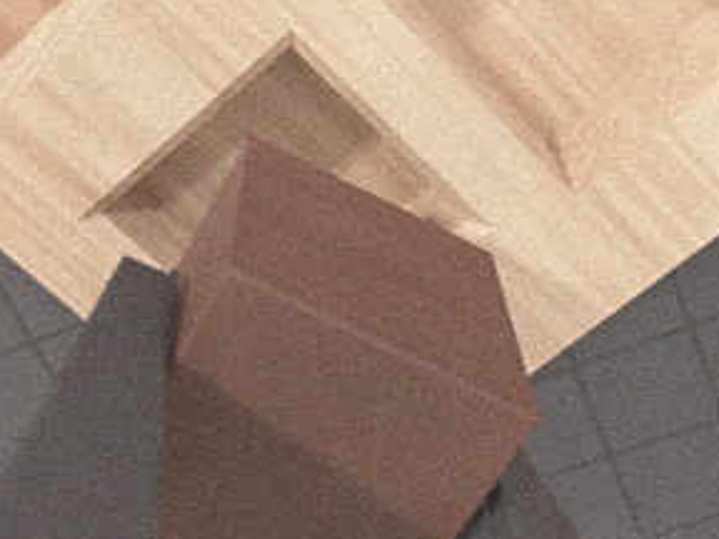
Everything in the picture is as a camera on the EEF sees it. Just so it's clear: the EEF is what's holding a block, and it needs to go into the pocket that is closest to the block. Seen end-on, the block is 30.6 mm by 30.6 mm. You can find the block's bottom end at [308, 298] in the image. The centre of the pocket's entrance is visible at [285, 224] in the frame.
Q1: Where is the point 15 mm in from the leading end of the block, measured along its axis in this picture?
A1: [306, 376]
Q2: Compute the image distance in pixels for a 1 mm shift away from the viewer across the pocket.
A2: 7.0
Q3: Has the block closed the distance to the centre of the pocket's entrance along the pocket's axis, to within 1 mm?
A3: no
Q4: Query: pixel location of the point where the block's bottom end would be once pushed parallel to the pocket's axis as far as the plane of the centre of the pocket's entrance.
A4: [304, 245]
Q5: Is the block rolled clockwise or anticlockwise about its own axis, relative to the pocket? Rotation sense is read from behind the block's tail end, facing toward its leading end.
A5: anticlockwise
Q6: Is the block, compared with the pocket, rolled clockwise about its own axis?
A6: no
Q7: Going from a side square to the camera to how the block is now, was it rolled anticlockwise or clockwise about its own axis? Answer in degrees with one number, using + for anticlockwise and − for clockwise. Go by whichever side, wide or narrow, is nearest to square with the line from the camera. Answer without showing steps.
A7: -26
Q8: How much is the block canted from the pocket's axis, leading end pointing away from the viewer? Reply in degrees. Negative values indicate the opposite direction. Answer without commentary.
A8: 4
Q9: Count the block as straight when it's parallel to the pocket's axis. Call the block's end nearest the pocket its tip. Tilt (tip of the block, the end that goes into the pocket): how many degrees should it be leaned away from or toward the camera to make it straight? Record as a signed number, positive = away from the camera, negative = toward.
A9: -4°
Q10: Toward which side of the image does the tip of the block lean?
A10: Right
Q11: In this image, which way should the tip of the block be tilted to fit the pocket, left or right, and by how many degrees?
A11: Left, 3 degrees
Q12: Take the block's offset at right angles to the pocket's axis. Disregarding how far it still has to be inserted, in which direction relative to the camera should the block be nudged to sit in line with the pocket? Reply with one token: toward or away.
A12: toward
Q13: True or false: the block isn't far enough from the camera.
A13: False
